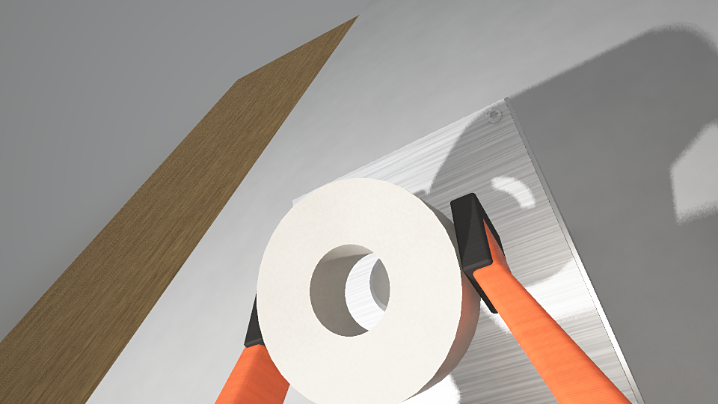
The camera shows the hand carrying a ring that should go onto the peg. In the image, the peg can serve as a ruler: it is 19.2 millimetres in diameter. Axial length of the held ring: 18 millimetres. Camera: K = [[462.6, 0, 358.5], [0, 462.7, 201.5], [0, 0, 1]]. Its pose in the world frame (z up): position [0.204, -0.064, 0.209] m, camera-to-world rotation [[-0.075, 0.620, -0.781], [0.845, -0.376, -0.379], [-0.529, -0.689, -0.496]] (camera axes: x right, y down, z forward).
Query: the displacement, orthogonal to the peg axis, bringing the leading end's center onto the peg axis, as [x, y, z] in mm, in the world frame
[-2.1, 2.3, 1.5]

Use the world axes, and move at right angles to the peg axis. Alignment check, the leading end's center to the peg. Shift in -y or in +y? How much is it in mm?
+y, 2 mm

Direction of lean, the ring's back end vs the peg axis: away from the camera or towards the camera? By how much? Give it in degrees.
towards, 2°

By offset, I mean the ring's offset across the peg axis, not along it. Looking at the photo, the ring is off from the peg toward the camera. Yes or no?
No

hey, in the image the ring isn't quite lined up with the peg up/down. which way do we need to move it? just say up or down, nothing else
up

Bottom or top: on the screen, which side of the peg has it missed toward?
bottom

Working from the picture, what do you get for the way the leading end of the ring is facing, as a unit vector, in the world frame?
[-0.59, -0.03, -0.81]
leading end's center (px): [380, 291]
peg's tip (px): [396, 281]
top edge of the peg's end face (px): [399, 254]
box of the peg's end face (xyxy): [372, 254, 422, 308]
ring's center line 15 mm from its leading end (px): [354, 289]
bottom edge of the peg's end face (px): [393, 308]
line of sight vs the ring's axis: 24°
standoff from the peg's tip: 8 mm
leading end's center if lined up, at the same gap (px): [384, 279]
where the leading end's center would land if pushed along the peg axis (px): [392, 292]
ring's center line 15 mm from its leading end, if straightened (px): [352, 288]
